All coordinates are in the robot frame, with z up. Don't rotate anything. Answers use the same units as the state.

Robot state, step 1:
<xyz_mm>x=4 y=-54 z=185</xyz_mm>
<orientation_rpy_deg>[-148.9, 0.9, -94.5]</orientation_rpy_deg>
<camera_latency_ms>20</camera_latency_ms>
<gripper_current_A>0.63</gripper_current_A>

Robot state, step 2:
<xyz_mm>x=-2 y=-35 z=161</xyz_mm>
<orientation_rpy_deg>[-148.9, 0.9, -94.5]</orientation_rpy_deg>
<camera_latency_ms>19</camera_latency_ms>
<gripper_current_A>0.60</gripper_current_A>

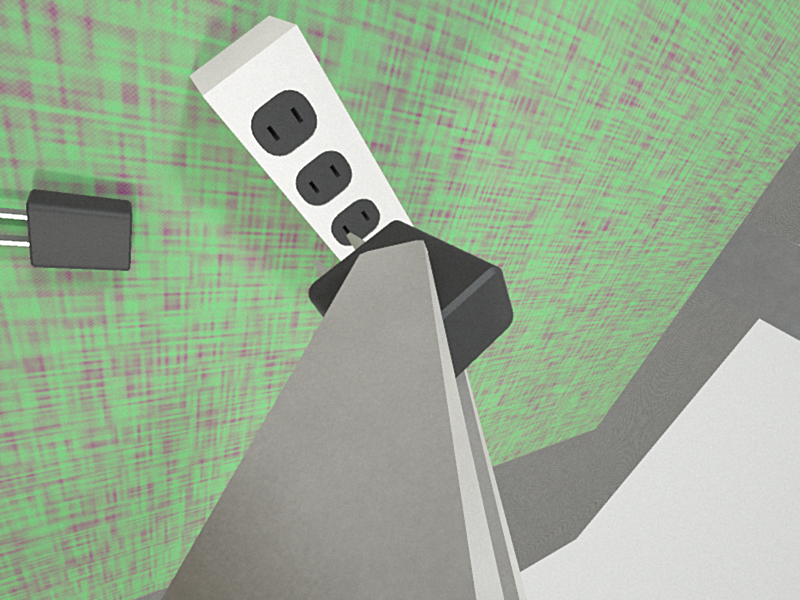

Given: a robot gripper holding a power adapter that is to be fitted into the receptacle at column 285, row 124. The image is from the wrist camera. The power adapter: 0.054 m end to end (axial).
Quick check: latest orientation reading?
[-148.9, 0.9, -94.5]
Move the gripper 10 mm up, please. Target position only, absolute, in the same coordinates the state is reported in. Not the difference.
x=-2 y=-35 z=171
